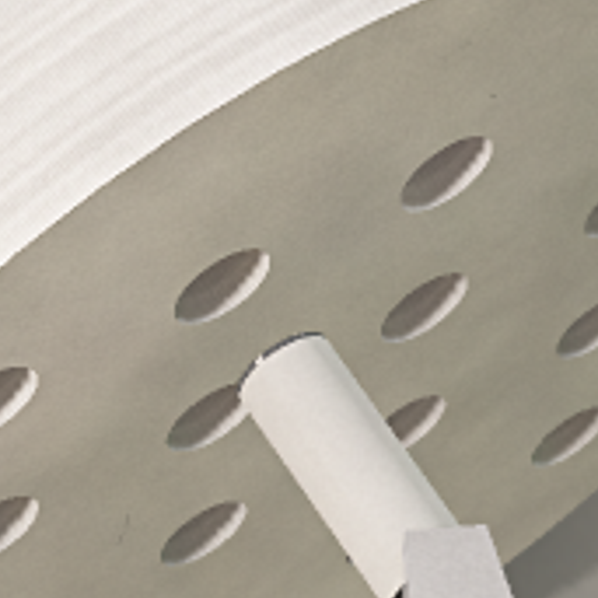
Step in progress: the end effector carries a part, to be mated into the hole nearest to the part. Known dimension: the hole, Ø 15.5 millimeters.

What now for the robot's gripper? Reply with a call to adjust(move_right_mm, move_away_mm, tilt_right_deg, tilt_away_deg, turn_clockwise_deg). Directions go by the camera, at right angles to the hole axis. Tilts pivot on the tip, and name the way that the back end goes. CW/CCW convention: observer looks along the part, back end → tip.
adjust(-0.4, -0.2, 0, 0, 0)
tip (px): (279, 364)
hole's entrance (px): (222, 286)
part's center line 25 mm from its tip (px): (379, 505)
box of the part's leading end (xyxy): [235, 329, 324, 398]
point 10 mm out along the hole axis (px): (260, 341)
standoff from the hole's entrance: 14.4 mm
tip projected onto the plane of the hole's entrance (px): (224, 285)
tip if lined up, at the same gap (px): (277, 365)
